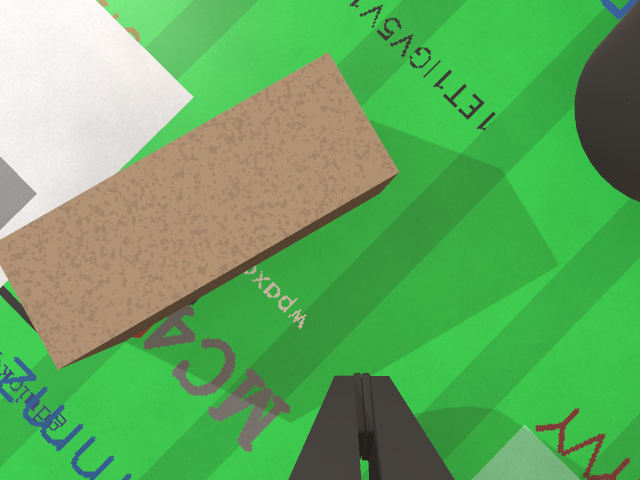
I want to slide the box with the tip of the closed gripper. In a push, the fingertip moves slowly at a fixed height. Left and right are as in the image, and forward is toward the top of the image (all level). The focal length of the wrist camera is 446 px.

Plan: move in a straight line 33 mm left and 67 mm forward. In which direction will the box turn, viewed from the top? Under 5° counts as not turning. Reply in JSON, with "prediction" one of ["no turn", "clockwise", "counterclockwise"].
{"prediction": "counterclockwise"}
